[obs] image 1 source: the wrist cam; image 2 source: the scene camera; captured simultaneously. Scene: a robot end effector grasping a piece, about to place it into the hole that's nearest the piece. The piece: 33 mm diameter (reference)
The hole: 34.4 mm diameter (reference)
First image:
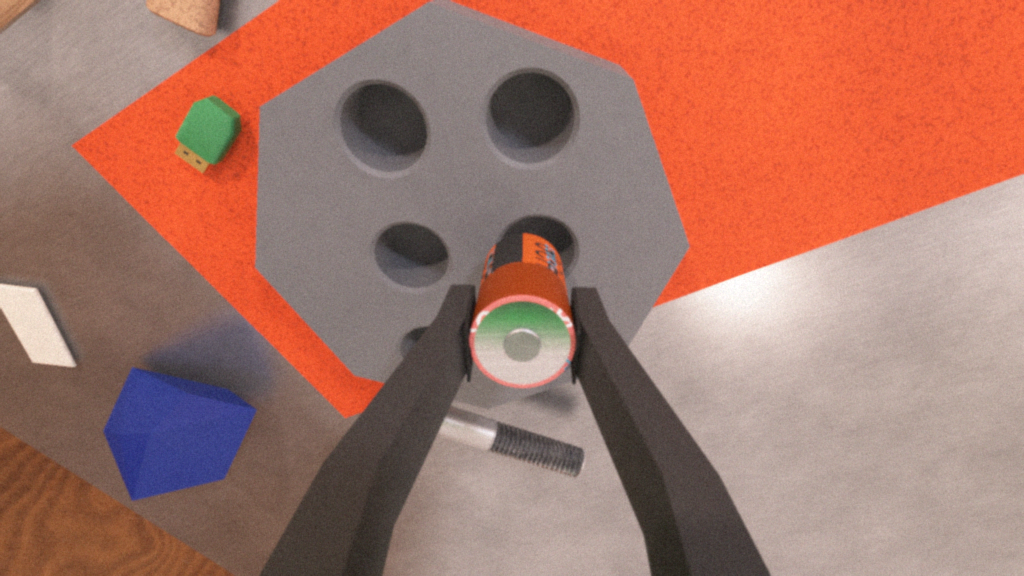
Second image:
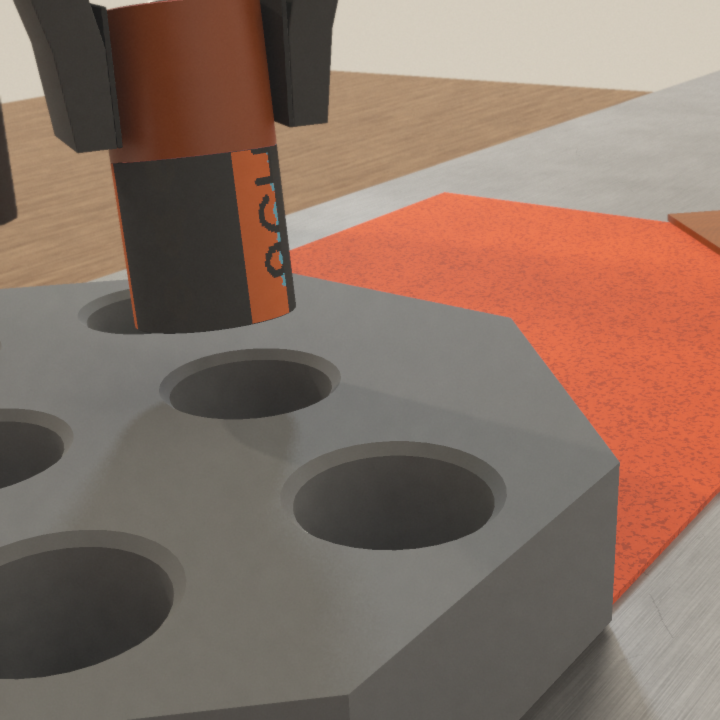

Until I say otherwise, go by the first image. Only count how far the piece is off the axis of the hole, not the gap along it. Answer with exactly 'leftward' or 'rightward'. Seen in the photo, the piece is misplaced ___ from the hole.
leftward
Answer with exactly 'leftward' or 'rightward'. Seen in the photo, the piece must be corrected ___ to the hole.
rightward
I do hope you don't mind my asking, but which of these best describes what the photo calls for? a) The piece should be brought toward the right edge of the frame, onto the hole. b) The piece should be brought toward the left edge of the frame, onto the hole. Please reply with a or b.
a
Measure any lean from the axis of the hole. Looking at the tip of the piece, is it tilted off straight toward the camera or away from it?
Away
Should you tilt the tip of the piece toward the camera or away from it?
toward
